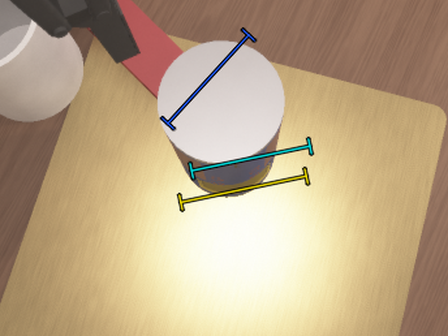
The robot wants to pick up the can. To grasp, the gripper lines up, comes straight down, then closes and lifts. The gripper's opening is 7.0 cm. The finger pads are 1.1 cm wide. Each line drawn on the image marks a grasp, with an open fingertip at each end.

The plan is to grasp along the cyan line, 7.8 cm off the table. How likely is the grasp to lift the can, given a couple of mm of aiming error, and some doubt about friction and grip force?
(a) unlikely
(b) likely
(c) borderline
a
